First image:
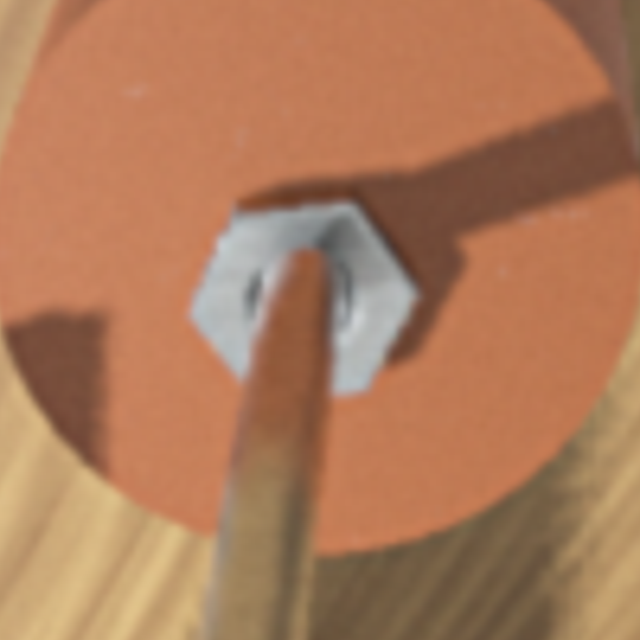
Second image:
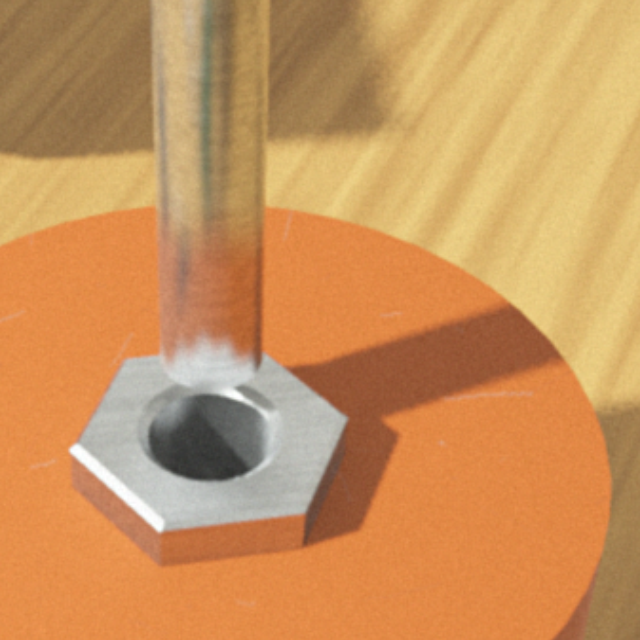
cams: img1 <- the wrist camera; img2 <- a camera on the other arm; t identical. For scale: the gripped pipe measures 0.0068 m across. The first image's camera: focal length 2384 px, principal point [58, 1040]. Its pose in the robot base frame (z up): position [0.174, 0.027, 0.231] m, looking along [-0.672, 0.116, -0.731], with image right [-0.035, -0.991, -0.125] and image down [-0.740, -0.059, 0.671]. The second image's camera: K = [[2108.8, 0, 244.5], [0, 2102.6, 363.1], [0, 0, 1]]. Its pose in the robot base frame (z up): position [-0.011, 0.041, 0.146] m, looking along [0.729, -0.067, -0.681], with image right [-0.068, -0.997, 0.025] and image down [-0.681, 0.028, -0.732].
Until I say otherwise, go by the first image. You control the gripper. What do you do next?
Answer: Shift the gripped pipe 3.4 mm further from the camera. Then guide it straight in.
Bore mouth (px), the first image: [302, 308]
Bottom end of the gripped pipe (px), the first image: [304, 289]
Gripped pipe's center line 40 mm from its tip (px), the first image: [263, 553]
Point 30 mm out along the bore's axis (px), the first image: [281, 495]
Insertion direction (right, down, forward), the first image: [0.13, -0.67, 0.73]
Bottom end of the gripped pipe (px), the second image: [211, 354]
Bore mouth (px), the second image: [210, 429]
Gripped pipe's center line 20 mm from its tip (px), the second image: [210, 109]
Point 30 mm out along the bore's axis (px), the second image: [218, 51]
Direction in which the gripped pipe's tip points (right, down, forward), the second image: [-0.01, 0.73, 0.68]
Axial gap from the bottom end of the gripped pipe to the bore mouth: 3.6 mm
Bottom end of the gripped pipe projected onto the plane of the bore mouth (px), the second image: [210, 394]
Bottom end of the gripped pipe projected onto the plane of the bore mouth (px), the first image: [306, 269]
